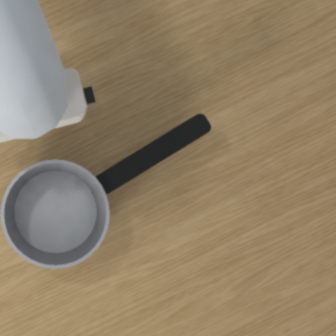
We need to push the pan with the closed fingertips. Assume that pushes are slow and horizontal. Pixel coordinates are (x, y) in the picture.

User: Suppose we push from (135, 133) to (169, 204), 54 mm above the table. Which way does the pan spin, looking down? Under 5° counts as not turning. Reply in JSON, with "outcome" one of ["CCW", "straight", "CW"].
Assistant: {"outcome": "CW"}
